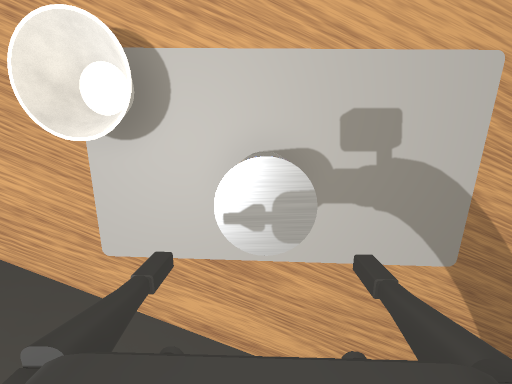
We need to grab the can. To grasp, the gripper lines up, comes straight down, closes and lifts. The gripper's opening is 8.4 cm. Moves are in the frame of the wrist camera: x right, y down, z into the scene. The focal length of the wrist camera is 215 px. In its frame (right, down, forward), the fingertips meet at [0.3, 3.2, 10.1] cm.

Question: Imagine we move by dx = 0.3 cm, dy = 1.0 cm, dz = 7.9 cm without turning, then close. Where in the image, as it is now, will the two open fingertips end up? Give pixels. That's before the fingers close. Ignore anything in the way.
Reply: [213, 241] and [314, 242]

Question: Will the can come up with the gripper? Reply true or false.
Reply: false

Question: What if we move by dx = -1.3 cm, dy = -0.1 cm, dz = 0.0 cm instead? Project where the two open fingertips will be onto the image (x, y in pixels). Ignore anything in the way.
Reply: [146, 258] and [324, 260]

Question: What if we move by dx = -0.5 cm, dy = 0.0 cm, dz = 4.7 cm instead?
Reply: [192, 238] and [314, 239]
